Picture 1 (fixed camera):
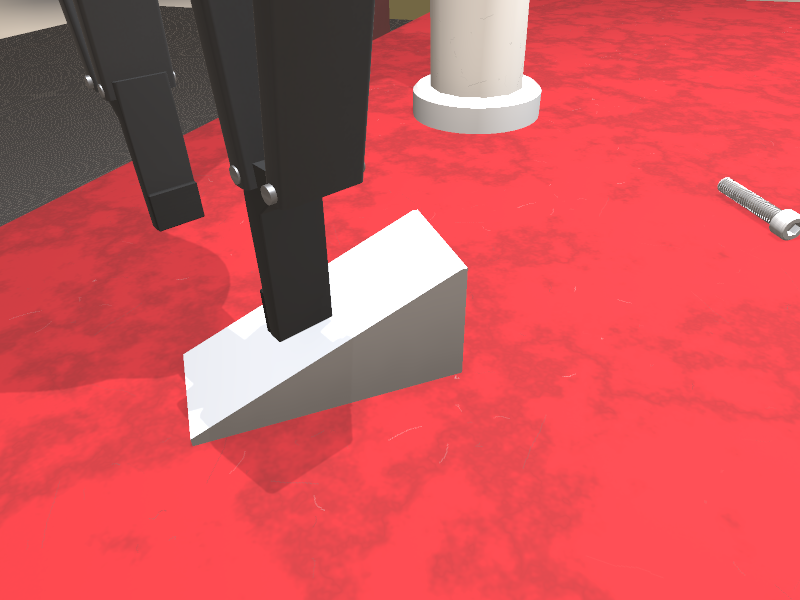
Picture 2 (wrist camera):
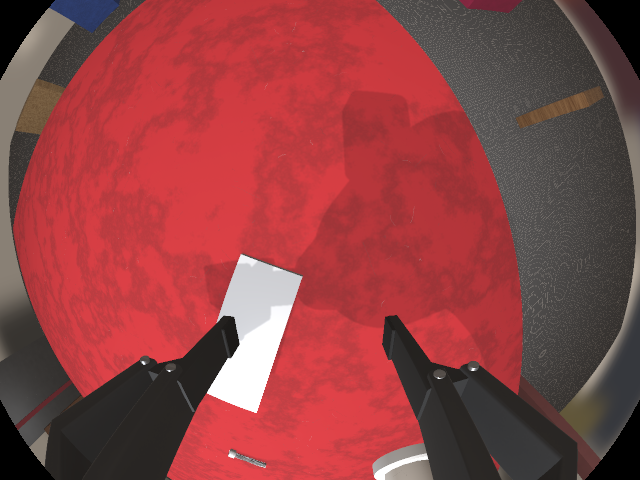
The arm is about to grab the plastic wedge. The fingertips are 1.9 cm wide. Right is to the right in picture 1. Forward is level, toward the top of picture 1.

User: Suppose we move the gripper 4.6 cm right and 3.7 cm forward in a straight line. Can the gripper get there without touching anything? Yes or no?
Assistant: No
